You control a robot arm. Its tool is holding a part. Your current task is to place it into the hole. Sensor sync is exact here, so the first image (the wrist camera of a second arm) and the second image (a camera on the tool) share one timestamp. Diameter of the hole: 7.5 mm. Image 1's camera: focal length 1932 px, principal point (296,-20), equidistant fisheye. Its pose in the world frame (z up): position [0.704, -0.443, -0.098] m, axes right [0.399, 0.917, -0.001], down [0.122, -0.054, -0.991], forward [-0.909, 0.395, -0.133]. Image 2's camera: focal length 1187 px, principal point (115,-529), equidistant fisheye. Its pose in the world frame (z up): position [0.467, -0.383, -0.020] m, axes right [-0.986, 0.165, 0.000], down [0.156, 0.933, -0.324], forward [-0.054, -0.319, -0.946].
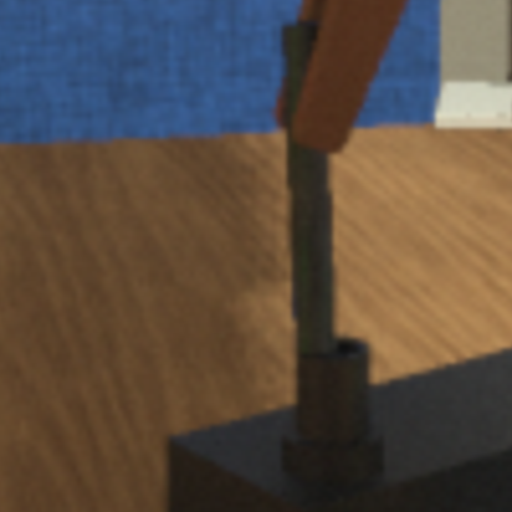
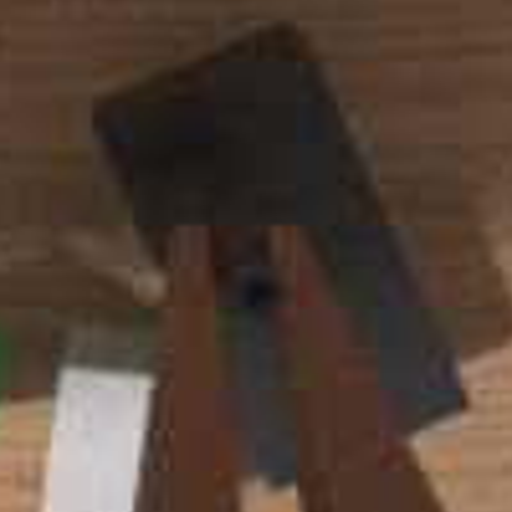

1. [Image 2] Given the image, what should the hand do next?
Swing the part's back end 5° to the left, pivoting on its tip. Shift the part 1.1 mm to the right and 3.4 mm further from the camera. Then push it straight in.

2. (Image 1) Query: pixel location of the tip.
(315,349)

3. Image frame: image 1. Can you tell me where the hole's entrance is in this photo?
(333,346)

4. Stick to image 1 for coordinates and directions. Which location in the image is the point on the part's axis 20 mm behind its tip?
(310,211)

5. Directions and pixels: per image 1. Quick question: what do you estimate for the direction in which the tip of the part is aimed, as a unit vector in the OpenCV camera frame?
[0.04, 1.00, 0.06]

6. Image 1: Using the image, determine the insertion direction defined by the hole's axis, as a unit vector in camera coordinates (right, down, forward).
[0.00, 0.99, 0.13]

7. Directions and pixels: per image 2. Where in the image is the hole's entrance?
(204,205)

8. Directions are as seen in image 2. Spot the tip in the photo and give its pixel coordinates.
(190,186)

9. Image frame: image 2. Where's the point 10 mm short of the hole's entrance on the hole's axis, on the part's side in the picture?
(209,226)

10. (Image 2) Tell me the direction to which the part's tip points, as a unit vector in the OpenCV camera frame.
[-0.08, 0.34, 0.94]

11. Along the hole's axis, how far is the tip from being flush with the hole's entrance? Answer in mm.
0.4 mm

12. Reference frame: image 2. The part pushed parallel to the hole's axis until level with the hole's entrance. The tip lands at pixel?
(190,185)

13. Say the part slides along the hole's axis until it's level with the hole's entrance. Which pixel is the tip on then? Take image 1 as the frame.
(315,351)
